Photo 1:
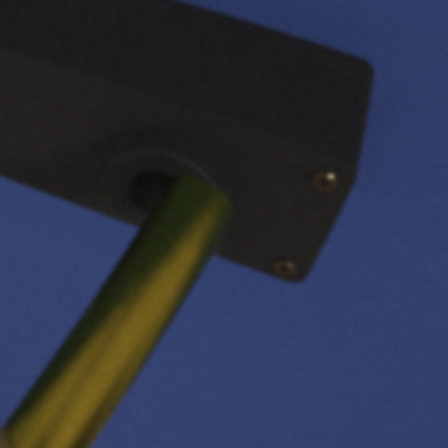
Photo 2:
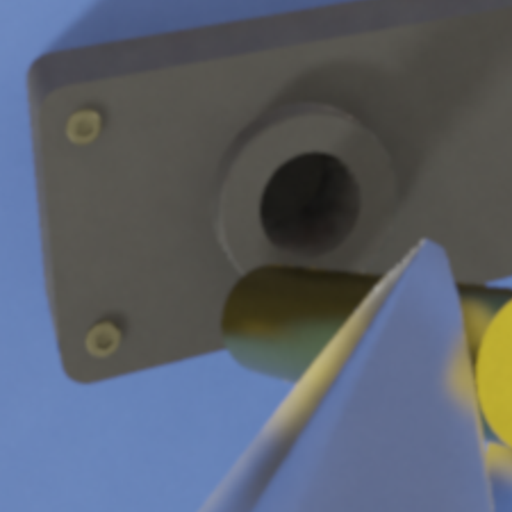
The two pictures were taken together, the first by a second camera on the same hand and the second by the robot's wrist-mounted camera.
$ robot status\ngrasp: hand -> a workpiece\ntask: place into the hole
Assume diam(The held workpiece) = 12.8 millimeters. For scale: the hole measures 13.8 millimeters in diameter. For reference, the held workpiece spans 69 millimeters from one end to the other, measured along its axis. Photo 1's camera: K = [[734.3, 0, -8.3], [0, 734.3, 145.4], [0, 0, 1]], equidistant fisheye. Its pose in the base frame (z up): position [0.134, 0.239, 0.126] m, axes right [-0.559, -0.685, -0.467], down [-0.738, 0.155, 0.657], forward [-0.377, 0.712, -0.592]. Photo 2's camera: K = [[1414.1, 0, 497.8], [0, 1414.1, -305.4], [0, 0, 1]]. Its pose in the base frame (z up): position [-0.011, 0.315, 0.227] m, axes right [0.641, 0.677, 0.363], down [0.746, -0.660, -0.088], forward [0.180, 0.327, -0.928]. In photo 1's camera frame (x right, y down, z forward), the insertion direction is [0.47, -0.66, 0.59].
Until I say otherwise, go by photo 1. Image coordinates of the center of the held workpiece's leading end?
(202, 200)
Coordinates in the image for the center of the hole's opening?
(162, 198)
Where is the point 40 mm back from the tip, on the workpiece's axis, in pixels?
(73, 398)
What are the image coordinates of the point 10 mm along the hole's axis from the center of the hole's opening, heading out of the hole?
(143, 236)
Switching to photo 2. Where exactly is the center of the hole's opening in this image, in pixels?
(310, 204)
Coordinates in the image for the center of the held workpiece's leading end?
(269, 318)
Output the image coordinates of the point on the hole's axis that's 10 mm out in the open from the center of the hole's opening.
(329, 224)
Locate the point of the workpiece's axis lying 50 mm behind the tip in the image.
(444, 352)
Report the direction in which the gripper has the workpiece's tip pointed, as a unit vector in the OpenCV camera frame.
[-0.47, 0.30, 0.83]
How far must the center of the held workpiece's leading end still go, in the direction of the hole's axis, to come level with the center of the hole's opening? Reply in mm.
6.5 mm
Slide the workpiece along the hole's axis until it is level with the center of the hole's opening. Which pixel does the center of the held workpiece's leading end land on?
(259, 302)
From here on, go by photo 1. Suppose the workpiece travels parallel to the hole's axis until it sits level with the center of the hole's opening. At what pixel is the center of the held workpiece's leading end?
(212, 173)
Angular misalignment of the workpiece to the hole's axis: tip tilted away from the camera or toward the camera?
Toward
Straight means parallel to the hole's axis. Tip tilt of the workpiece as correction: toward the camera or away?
As correction, the tip should be tilted 13° away from the camera.
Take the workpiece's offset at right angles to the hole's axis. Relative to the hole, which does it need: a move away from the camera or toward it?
away
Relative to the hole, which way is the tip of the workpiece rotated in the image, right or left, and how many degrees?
Right, 8 degrees
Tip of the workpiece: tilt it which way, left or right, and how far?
8° to the left
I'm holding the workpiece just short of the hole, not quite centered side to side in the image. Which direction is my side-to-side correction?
Leftward.
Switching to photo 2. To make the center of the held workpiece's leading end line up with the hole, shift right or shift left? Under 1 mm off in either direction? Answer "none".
Right
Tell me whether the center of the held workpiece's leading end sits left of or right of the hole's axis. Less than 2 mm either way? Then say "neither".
Left
